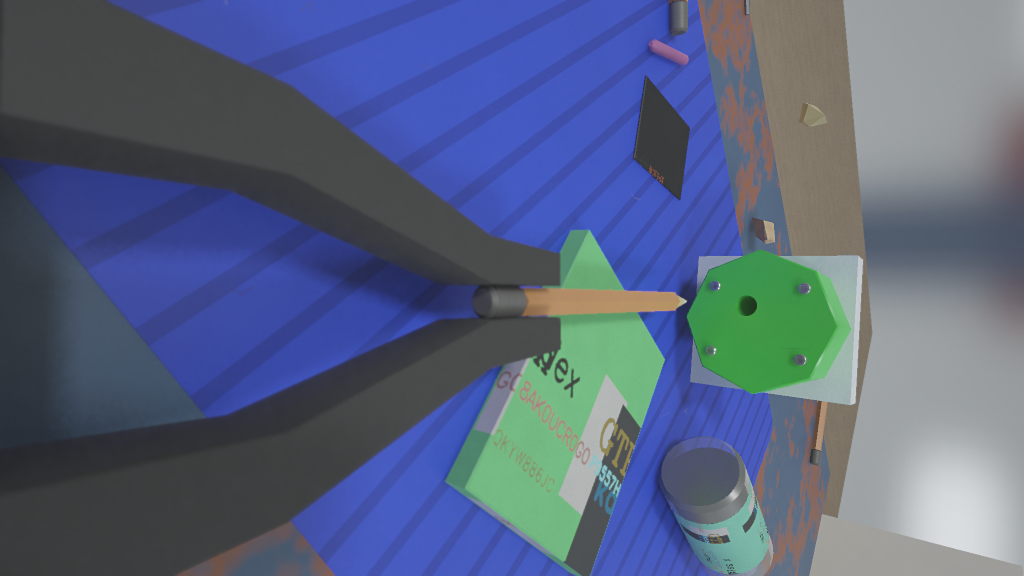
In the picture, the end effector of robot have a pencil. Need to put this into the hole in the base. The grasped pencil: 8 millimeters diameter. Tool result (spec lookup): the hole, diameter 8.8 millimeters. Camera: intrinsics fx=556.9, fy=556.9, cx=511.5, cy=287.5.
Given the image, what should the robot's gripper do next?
Tilt the pencil's tail end 4° up in the image and 3° farther from the camera, pivoting on its leading end. Shift the pencil 4 mm up in the image and 16 mm closer to the camera. Then guide it straight in.
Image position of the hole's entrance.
[746, 305]
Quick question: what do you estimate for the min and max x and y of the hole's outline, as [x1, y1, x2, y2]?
[735, 295, 757, 316]
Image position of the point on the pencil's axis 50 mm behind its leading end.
[631, 301]
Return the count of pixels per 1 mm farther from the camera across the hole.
2.4
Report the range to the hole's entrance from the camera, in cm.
25.6 cm
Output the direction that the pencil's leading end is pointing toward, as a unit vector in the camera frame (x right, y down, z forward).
[0.61, 0.02, 0.79]
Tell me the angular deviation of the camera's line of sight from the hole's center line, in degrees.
17°
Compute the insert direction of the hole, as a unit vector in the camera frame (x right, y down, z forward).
[0.63, 0.10, 0.77]
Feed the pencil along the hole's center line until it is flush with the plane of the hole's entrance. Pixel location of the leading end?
[708, 305]
